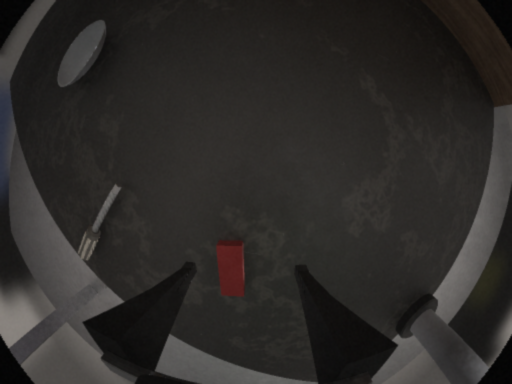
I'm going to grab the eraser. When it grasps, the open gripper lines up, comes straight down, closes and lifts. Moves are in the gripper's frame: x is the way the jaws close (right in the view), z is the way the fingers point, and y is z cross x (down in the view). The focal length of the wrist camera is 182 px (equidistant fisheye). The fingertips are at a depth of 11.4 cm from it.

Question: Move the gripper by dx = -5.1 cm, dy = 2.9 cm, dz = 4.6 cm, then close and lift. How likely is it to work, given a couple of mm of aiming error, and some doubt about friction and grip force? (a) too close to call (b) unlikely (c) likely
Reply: b
